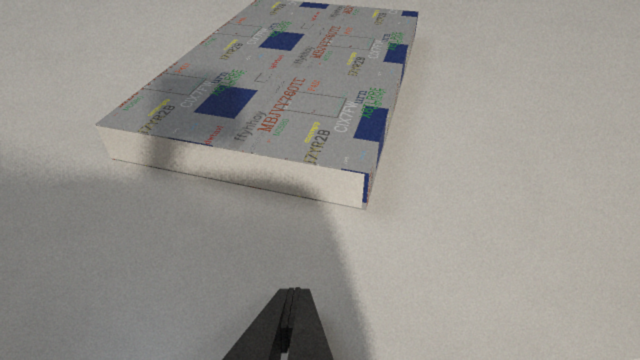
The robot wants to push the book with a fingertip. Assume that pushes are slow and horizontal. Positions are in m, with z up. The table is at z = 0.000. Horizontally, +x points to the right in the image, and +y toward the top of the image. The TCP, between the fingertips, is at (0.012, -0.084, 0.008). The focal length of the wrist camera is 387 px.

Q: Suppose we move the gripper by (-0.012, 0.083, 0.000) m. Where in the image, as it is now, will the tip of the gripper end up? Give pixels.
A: (279, 149)

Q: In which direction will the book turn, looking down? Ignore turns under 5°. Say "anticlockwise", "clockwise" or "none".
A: none
